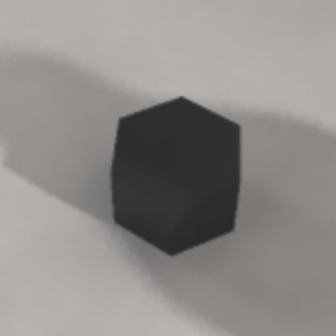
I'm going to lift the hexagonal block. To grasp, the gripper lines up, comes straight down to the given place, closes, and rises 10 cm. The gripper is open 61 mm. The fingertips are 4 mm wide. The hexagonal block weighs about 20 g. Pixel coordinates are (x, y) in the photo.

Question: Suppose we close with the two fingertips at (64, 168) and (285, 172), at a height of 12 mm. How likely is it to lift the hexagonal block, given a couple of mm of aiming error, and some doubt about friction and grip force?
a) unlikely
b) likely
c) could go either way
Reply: b
